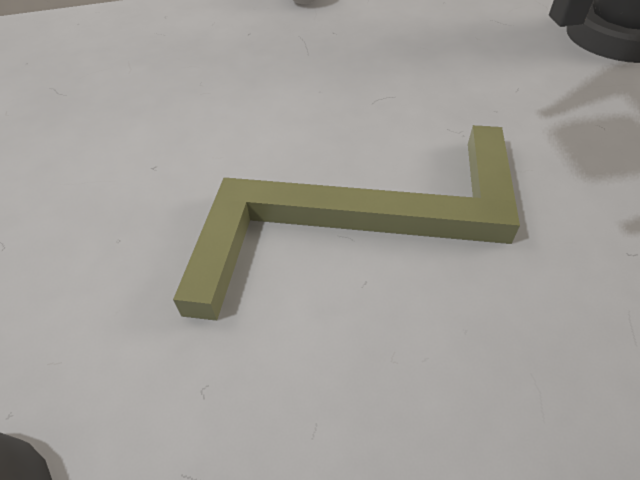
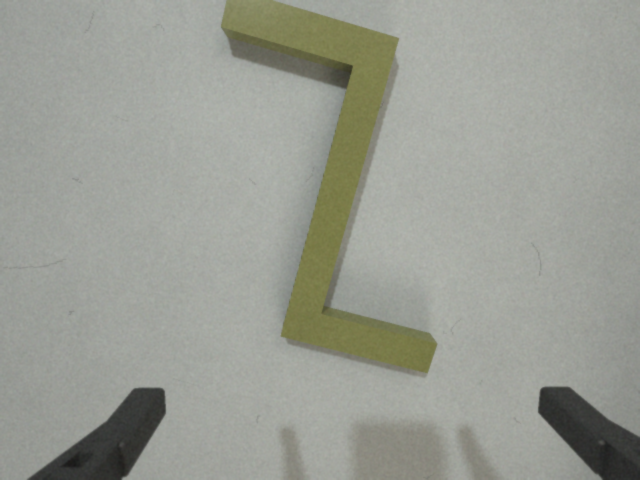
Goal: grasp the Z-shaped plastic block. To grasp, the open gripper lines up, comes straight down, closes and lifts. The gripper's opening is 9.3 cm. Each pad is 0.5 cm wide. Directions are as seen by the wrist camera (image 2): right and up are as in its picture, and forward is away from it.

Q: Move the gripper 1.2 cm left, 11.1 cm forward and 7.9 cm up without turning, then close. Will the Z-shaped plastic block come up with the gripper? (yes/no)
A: yes
